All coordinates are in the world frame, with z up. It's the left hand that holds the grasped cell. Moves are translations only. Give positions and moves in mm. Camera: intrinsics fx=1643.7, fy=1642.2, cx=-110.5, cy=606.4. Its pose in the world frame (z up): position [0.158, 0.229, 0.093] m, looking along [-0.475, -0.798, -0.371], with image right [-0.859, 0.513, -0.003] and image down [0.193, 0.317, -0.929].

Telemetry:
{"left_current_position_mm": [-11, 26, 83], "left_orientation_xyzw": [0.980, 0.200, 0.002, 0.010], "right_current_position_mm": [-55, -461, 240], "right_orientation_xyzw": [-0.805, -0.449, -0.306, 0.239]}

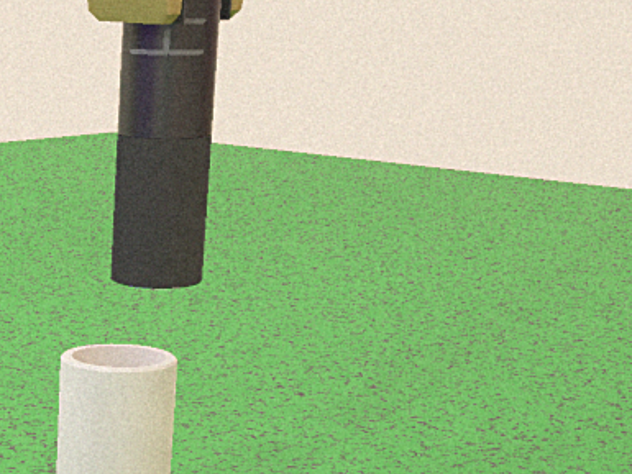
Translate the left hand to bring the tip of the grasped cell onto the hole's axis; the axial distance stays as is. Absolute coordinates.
[-3, 27, 83]
